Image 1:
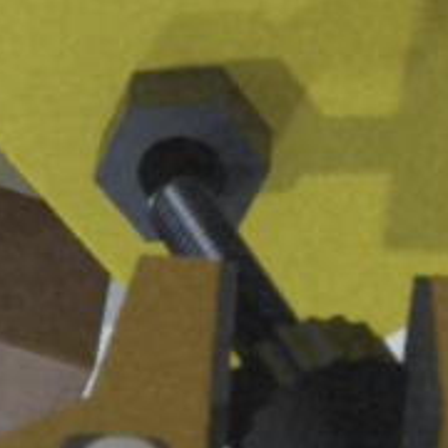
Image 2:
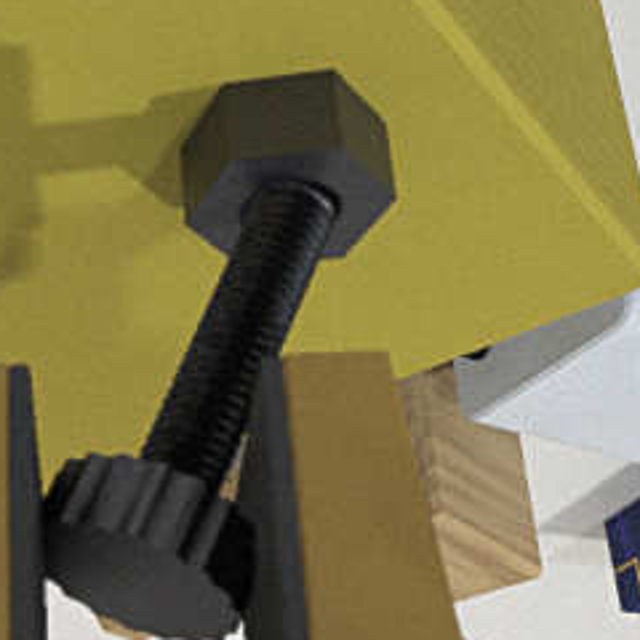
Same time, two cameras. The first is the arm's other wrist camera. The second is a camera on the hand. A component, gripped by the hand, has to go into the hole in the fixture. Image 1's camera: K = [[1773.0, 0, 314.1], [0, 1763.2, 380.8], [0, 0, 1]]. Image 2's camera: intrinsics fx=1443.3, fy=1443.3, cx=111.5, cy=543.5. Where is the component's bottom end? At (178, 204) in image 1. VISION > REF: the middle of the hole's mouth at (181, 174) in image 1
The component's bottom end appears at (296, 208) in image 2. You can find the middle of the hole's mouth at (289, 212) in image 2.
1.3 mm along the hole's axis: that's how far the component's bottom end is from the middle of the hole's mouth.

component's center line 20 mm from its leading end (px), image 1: (269, 340)
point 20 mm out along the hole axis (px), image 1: (165, 306)
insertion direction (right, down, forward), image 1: [0.00, -0.60, 0.80]
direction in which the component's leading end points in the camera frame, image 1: [-0.41, -0.60, 0.69]
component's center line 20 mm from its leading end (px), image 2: (196, 435)
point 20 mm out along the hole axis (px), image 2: (315, 458)
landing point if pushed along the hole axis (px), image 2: (295, 193)
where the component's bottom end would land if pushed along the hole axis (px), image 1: (179, 196)
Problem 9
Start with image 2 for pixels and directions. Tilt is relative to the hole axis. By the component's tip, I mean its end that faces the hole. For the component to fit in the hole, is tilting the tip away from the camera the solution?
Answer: No
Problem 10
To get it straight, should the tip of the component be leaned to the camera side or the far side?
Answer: Lean it 7° to the camera side.
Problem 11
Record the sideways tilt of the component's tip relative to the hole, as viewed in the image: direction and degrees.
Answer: Right, 24°
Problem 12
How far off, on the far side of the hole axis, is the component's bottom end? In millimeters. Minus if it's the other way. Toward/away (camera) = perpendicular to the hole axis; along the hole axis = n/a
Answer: -2.1
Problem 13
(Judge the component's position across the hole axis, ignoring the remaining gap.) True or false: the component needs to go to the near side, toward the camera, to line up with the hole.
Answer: False
